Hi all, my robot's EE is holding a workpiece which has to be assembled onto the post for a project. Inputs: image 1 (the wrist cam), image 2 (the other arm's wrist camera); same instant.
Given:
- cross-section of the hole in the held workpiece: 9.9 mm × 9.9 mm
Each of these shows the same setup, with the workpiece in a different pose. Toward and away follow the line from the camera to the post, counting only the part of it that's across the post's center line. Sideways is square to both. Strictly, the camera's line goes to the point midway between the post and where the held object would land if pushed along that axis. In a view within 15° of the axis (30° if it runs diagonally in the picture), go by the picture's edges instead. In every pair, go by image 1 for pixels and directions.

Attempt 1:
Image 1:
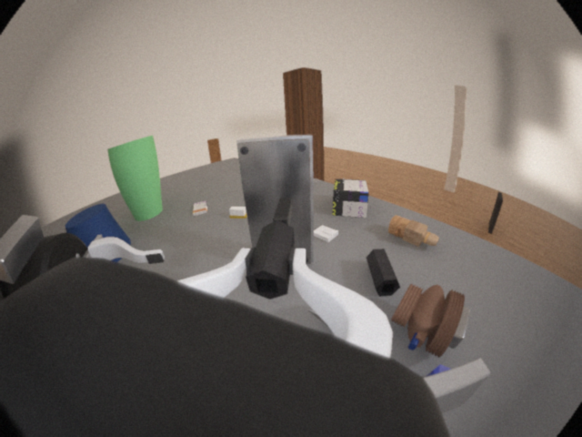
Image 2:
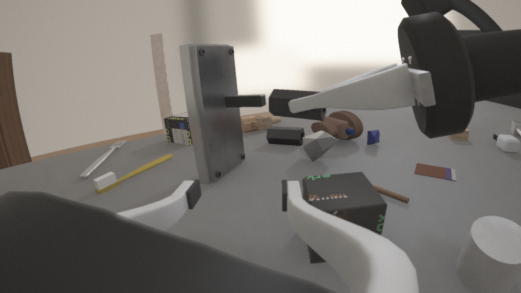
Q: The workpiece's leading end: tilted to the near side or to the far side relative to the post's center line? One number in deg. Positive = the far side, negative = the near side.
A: -4

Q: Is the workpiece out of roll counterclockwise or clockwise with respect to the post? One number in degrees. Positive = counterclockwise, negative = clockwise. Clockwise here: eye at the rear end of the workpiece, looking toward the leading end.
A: 0

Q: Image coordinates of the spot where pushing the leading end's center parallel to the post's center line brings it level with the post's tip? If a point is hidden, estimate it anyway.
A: (280, 227)

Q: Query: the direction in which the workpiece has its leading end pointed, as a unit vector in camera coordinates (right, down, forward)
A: [0.10, -0.54, 0.84]

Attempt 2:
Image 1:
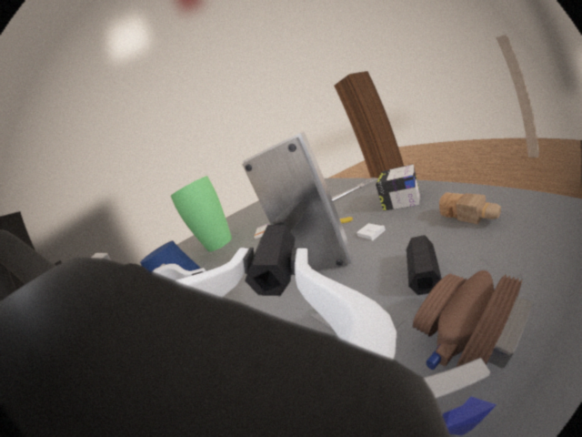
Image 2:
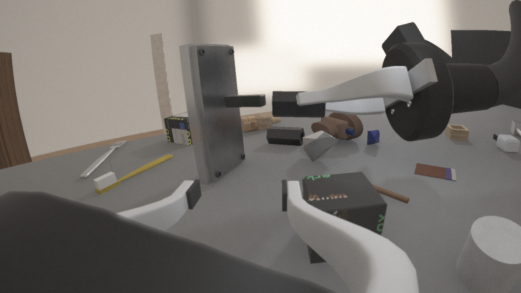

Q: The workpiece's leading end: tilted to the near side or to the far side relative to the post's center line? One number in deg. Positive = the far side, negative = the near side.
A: 15

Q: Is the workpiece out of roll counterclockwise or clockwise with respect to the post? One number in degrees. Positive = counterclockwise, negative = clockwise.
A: 9

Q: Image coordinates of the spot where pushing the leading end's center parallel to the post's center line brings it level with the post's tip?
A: (282, 232)

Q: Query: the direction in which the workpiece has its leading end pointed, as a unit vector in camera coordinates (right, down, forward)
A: [0.07, -0.41, 0.91]

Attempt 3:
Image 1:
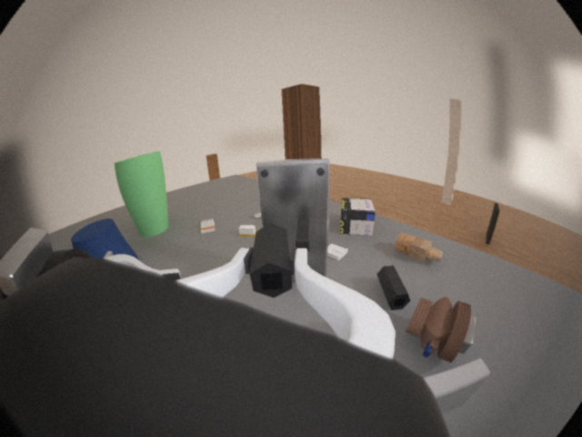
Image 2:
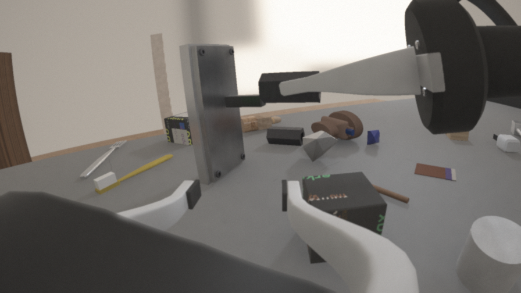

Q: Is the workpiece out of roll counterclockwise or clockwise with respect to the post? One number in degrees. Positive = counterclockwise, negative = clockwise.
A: 0

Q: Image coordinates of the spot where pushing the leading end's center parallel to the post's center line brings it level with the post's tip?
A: (273, 231)

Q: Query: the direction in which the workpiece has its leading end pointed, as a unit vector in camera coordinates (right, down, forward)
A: [-0.07, -0.41, 0.91]
